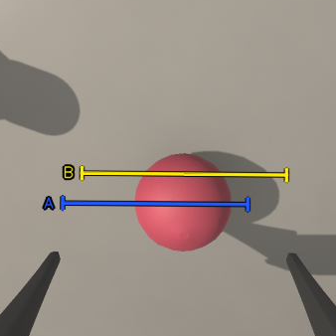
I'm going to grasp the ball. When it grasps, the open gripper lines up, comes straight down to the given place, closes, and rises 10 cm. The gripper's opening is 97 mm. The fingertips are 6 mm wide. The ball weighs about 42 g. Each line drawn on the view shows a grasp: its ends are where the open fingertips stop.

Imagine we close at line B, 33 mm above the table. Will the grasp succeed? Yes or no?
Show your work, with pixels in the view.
Open fingertips: (81, 173) and (286, 175)
Way in: clear.
The fingers overlap it by 10 mm from their tips.
They meet a corner or a slope.
That's too steep for friction to hold.
Answer: No
